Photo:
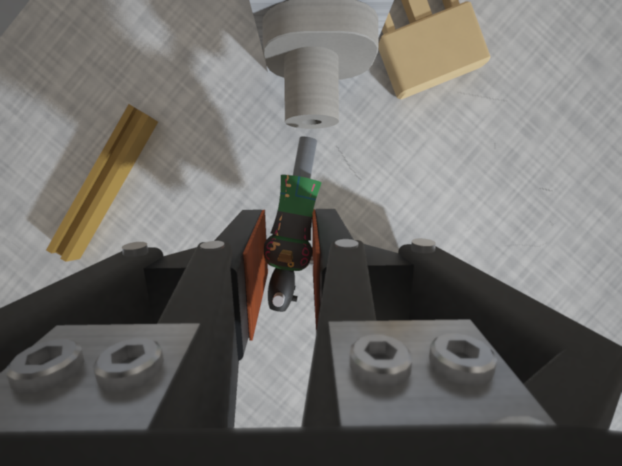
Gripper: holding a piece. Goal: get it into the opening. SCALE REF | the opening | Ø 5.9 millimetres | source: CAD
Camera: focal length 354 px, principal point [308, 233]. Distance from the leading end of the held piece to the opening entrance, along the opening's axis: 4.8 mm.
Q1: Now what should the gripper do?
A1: Tilt the piece's back end 11° to the right, pivoting on its tip. Shift the piece 1.1 mm to the right. Then slide it straight in.
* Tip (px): [308, 138]
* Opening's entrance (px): [311, 122]
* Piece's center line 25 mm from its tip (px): [293, 221]
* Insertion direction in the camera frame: [-0.01, -1.00, -0.05]
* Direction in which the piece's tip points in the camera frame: [0.18, -0.98, -0.04]
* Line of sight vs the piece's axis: 78°
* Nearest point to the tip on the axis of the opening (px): [312, 138]
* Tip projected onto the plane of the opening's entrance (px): [308, 122]
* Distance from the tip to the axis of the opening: 1.1 mm
